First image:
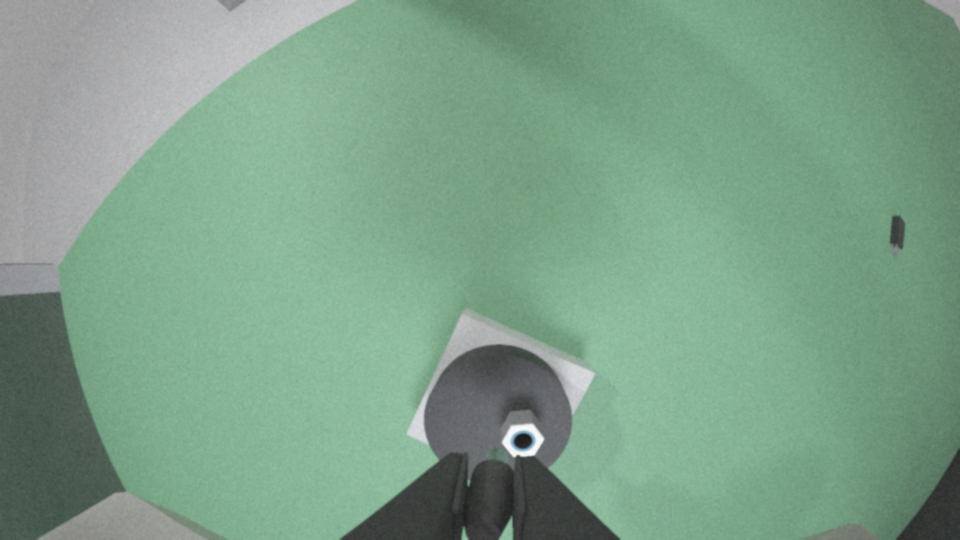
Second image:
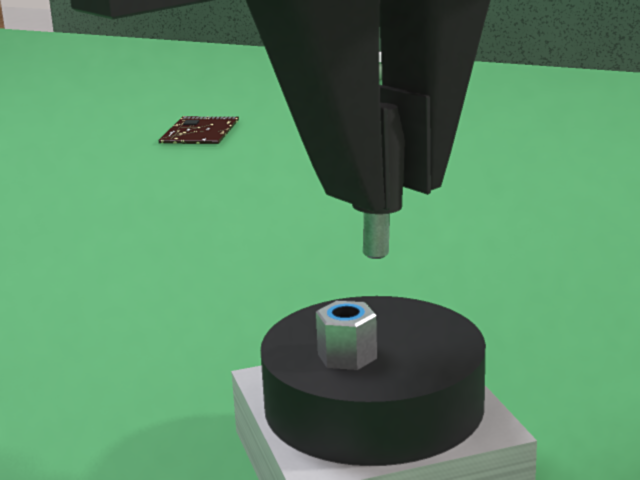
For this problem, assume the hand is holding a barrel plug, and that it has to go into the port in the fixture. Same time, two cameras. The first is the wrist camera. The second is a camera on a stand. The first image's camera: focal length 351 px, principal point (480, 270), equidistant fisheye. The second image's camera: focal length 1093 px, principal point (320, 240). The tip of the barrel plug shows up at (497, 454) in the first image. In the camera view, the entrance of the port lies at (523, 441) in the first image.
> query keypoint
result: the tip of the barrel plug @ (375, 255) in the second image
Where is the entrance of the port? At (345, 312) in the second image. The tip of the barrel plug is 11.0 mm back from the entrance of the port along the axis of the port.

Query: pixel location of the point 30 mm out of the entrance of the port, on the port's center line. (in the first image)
(529, 502)
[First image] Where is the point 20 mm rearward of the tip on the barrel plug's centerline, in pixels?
(489, 498)
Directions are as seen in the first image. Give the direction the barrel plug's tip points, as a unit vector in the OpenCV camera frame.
[0.13, -0.01, 0.99]
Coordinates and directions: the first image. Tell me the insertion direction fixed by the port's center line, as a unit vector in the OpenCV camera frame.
[0.06, -0.02, 1.00]
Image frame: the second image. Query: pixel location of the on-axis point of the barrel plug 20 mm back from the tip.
(378, 164)
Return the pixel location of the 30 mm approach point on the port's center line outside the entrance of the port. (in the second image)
(341, 177)
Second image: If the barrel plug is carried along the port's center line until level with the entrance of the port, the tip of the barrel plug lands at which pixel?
(376, 303)
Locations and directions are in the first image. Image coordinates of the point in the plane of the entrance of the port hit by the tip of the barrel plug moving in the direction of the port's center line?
(497, 436)
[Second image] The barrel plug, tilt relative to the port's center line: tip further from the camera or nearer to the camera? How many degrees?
2 degrees nearer
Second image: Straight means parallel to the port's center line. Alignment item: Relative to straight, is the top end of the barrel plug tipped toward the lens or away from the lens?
The top end is tipped 2° away from the lens.
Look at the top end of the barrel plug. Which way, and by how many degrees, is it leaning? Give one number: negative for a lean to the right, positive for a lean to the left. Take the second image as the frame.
-3°
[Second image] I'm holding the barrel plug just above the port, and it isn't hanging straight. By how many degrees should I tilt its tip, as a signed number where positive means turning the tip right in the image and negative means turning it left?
3°
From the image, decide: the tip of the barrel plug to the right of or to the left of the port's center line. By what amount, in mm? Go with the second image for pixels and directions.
6.6 mm right
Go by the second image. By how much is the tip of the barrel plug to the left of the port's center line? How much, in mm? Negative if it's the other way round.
-6.6
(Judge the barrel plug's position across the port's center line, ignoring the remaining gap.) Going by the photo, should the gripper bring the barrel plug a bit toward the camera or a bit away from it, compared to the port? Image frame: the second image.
A bit toward the camera, 3.9 mm.
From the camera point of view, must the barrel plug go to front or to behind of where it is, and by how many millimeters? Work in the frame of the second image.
To front, 3.9 mm
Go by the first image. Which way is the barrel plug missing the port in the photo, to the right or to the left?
It's missing it to the left.
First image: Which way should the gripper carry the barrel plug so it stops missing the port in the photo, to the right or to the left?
It should carry it to the right.
